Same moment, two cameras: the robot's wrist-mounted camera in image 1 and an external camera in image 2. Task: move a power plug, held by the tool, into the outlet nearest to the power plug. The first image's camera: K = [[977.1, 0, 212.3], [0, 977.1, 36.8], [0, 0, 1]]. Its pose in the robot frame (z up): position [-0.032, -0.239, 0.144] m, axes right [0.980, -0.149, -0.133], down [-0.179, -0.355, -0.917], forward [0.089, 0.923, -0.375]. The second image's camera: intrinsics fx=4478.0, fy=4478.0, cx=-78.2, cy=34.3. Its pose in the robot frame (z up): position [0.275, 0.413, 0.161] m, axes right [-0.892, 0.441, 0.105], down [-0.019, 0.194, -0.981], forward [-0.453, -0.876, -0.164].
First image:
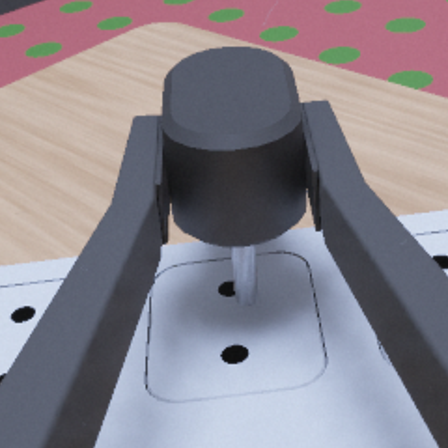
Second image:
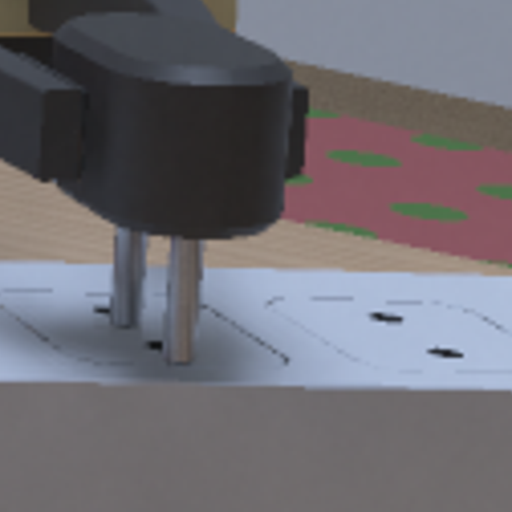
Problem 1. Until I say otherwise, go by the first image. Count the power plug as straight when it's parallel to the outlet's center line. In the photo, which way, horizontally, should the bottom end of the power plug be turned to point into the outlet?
Right
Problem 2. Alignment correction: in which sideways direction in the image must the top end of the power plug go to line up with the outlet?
Left
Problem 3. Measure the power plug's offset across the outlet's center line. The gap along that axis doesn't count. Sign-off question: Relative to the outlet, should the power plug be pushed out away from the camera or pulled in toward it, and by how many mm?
In toward the camera, 12.7 mm
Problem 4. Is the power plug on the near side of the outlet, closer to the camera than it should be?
No
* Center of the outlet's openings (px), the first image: (232, 319)
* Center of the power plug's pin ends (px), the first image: (244, 270)
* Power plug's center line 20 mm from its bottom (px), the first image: (237, 183)
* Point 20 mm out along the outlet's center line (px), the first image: (218, 229)
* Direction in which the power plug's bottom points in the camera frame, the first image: [0.08, 0.92, 0.38]
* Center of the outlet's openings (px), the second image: (136, 328)
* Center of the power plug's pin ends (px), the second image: (151, 343)
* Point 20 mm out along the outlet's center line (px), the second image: (153, 182)
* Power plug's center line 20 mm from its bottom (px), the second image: (162, 193)
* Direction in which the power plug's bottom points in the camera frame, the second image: [-0.06, 0.98, 0.18]
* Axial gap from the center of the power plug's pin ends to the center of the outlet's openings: 1.3 mm
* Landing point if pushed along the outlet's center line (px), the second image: (150, 352)
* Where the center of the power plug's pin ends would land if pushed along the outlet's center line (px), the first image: (245, 276)
